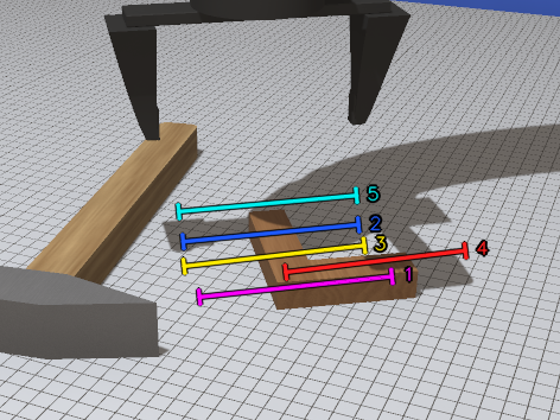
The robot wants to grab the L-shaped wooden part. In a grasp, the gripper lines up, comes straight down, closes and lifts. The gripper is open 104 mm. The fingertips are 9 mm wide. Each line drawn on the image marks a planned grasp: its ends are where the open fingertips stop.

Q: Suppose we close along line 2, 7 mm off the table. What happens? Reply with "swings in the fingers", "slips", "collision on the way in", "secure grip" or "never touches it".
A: secure grip
